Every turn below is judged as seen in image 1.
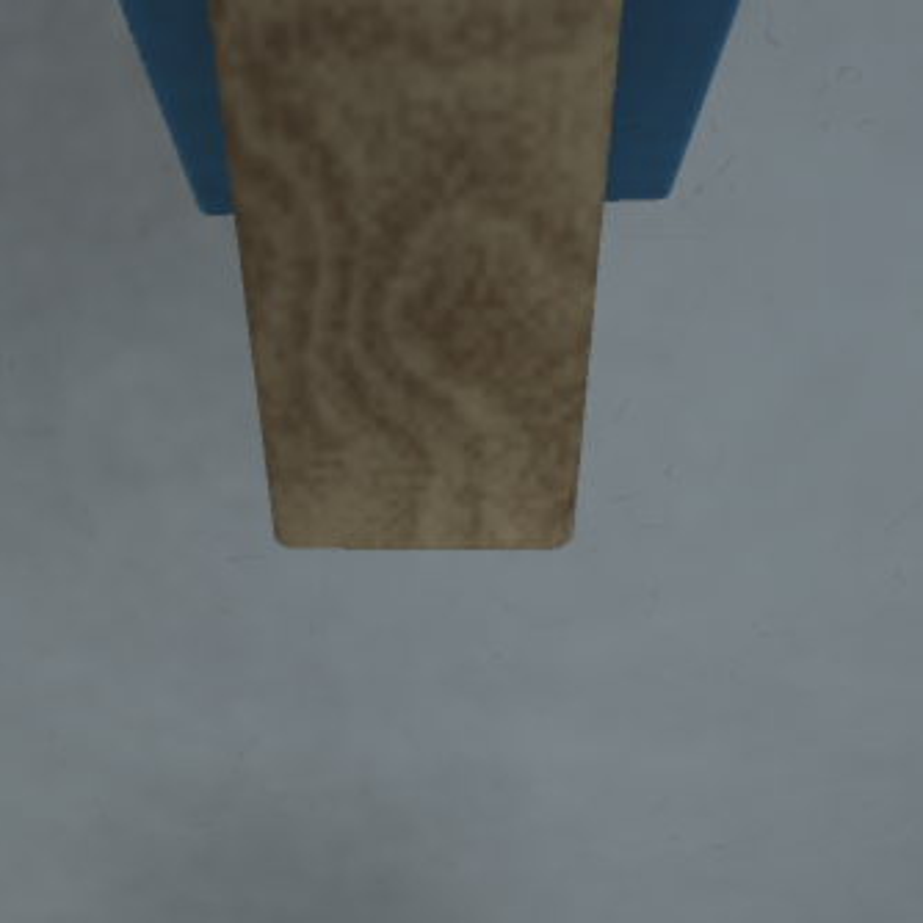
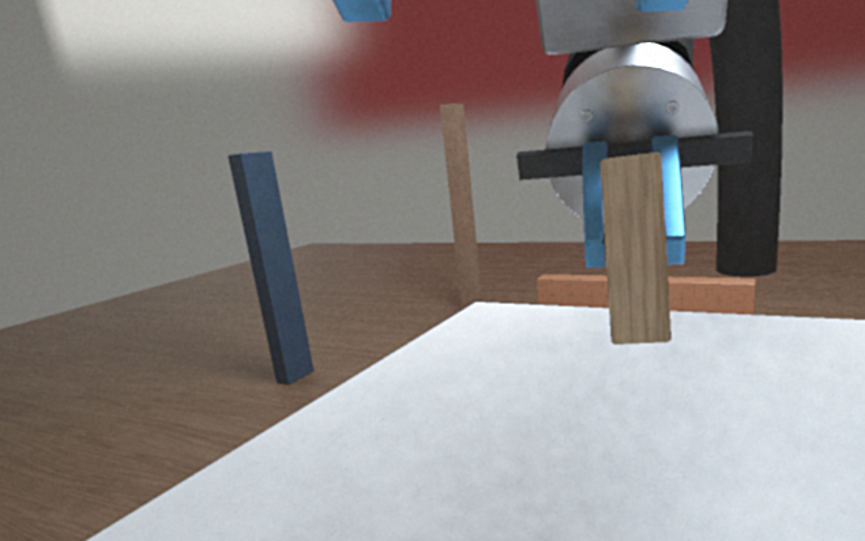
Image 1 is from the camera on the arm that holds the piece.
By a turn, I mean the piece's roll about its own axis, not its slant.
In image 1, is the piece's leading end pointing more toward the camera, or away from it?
away
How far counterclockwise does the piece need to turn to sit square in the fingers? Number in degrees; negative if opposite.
+2.2
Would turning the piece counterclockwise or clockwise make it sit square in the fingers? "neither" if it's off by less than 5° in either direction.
neither
